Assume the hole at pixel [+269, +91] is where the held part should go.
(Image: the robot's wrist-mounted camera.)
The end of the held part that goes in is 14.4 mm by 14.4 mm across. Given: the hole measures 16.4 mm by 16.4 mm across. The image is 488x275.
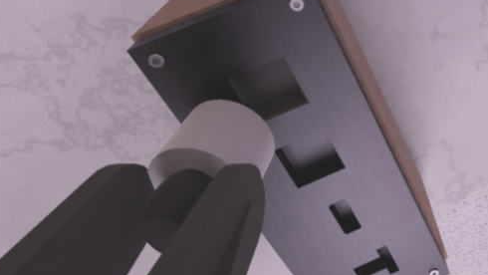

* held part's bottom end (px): [240, 122]
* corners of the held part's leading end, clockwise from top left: [213, 112], [248, 102], [267, 132], [233, 141]
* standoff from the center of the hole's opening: 2.3 mm
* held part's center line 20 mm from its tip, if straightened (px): [229, 162]
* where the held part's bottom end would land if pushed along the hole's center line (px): [242, 118]
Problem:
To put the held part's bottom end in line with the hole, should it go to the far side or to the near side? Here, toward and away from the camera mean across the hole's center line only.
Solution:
near side
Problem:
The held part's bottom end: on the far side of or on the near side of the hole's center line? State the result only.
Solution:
far side
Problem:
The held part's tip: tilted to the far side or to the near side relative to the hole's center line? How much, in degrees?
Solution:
9° to the near side
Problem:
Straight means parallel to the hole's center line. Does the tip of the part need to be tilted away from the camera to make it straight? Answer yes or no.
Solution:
yes
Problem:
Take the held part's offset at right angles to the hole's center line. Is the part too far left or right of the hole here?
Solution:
left
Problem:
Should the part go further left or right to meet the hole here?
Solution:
right
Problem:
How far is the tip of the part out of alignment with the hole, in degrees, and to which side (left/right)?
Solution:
11 degrees, right
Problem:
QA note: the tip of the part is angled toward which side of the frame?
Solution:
Right
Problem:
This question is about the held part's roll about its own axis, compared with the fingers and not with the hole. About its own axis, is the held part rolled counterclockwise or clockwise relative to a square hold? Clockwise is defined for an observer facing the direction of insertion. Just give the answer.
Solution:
counterclockwise
